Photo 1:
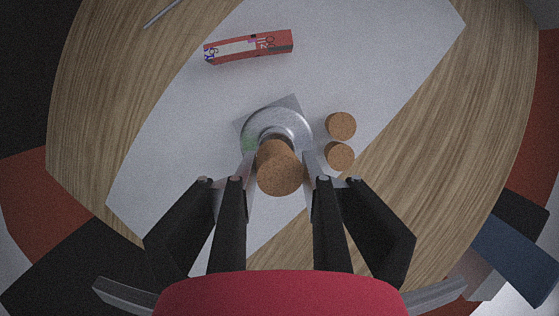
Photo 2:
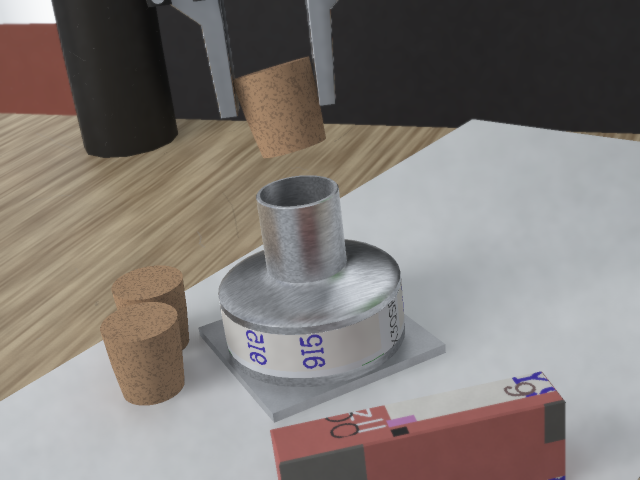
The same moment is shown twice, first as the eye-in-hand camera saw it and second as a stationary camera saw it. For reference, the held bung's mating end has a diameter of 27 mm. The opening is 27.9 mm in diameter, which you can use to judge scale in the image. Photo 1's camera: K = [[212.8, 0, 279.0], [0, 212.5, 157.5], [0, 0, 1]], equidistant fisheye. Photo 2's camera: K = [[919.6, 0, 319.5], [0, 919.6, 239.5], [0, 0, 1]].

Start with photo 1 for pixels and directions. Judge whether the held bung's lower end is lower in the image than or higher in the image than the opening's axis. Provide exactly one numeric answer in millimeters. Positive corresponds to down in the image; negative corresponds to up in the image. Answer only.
-1.1

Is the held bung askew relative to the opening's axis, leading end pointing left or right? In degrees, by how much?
left, 10 degrees

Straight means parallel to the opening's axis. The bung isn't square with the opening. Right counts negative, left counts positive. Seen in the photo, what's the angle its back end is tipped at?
-10°

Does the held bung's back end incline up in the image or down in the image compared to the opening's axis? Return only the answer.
down
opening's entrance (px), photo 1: (275, 151)
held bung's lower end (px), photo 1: (273, 154)
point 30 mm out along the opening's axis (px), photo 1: (274, 161)
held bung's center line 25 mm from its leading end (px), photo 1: (279, 173)
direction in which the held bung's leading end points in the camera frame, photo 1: [-0.17, -0.45, 0.87]
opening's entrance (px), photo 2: (297, 190)
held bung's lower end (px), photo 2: (294, 147)
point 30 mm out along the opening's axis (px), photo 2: (286, 113)
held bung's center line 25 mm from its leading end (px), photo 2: (273, 80)
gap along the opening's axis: 17.1 mm
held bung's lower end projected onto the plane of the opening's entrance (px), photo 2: (300, 191)
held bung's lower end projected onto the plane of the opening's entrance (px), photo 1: (274, 149)

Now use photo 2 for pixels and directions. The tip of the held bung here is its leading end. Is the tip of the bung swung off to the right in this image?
Yes.

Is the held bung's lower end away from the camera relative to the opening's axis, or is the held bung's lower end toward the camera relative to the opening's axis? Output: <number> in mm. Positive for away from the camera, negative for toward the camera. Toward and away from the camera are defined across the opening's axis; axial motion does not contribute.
-1.1
